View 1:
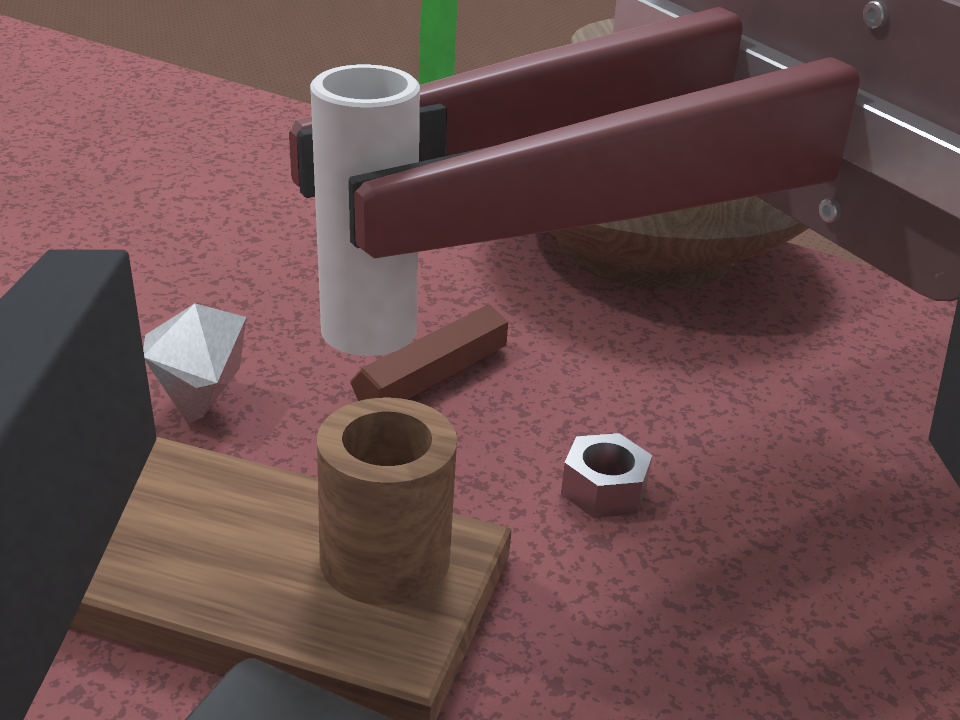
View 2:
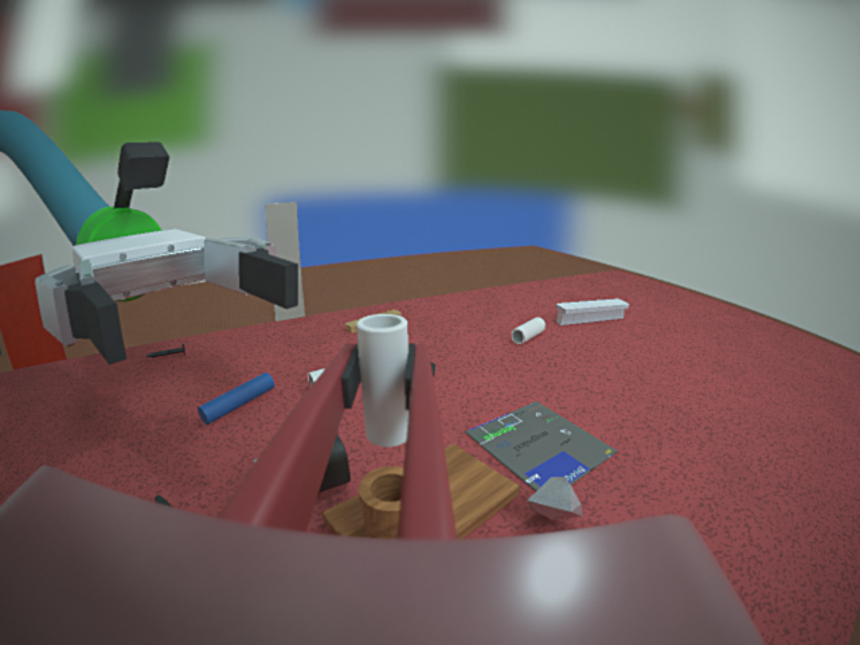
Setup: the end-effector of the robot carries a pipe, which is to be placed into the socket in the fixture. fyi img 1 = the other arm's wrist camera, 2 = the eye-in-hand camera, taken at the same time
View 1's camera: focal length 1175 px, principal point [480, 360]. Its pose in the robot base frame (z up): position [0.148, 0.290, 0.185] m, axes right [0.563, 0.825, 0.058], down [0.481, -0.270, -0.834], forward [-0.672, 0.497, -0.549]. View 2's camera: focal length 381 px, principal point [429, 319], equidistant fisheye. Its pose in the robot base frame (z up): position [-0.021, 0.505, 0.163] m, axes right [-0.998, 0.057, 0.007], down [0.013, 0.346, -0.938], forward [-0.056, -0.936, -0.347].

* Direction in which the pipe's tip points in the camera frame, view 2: [0.00, 0.95, 0.32]
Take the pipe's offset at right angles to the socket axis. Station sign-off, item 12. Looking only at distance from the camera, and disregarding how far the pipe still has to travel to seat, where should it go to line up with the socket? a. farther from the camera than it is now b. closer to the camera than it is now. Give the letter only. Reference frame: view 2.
b
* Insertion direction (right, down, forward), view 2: [-0.01, 0.94, 0.35]
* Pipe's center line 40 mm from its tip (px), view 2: [382, 341]
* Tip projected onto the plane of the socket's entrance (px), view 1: [368, 444]
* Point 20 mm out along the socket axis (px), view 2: [388, 453]
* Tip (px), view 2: [388, 433]
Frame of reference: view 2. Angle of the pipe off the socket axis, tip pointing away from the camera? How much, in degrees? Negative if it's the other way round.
-1
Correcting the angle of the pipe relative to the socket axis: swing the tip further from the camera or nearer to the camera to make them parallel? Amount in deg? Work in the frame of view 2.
Further, 1°
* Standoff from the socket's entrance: 26.8 mm
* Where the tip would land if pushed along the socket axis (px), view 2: [391, 480]
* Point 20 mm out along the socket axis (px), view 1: [388, 353]
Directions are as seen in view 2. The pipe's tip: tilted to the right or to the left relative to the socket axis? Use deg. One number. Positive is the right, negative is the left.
0
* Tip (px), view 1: [369, 328]
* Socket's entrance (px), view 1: [387, 438]
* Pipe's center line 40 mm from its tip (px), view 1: [365, 126]
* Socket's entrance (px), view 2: [390, 487]
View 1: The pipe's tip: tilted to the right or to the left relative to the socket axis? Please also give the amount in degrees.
Right, 1°
